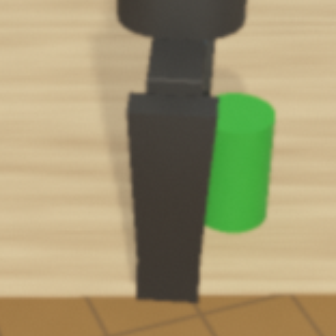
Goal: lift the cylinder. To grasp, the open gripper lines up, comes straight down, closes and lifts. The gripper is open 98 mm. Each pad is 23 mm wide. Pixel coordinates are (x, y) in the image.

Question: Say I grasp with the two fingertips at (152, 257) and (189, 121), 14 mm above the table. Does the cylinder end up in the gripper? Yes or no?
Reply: No
